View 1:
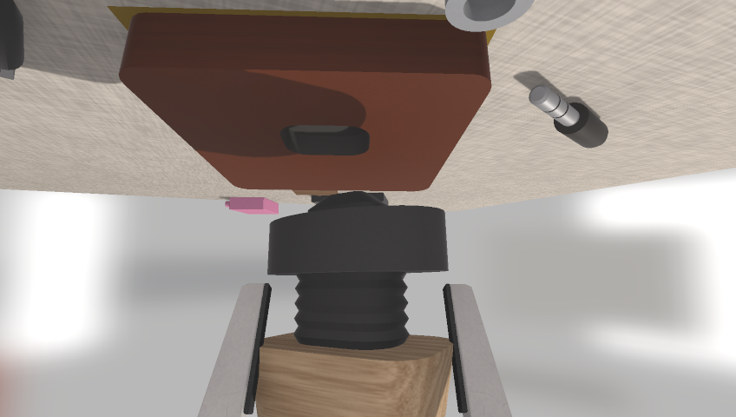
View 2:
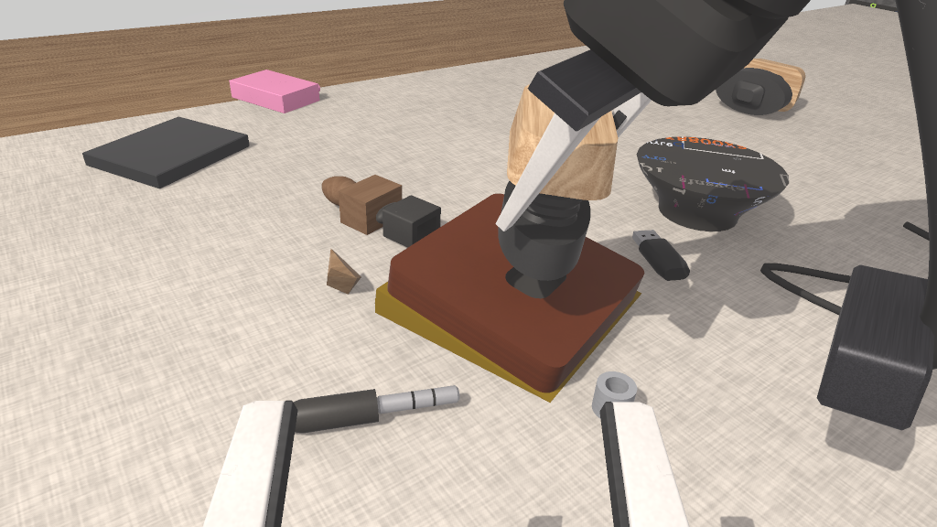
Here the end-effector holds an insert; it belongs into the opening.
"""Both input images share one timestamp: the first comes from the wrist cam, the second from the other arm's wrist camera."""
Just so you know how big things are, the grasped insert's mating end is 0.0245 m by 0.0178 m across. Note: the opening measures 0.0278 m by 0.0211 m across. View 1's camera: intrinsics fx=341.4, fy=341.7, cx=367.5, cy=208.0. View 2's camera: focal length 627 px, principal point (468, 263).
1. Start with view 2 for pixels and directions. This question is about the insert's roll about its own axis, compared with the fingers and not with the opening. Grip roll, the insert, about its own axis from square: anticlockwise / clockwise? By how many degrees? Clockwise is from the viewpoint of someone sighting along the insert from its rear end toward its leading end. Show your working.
Across its leading end, its midline runs from (524, 248) to (547, 252)
Square in the fingers, that would run from (526, 245) to (546, 255)
So it's rolled about 31° anticlockwise
=> 31° anticlockwise
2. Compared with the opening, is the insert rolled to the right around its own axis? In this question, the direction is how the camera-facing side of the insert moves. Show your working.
Across its leading end, its midline runs from (524, 248) to (547, 252)
Matched to the opening, that would run from (526, 245) to (546, 255)
So it's rolled about 31° to the right
=> Yes
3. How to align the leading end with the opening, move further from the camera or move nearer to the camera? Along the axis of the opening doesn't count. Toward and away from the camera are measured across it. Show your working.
View 2: leading end at (536, 250), opening at (536, 276)
View 1: leading end at (350, 196), opening at (326, 141)
Let g be the gap along the axis, d the offset away from view 2's camera, and s the offset to the right in view 2
s ≈ -3.3 mm
In view 2 it looks 10.0 mm out along the axis: 0.8 g + 0.61 d = 10.0
In view 1 it looks 8.0 mm across the axis (right is positive): -0.89 d - 0.45 s = 8.0
Solving: g = 18.1 mm, d = -7.3 mm
=> Further
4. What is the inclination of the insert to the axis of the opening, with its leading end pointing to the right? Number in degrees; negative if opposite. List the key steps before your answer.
Leading end at (536, 250)
30 mm back along its center line: (550, 187)
If it were straight, that would be at (554, 188)
The difference has a component of 4.2 px to the left
At about 2.65 px/mm, that's 4.2 / 2.65 = 1.6 mm
Its rear end leans asin(1.6 / 30) = 3° that way, so its leading end points to the right
=> +3
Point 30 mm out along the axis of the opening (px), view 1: (322, 233)
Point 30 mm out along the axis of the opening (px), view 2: (553, 219)
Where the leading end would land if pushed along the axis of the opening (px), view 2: (525, 283)
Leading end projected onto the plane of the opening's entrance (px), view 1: (351, 142)
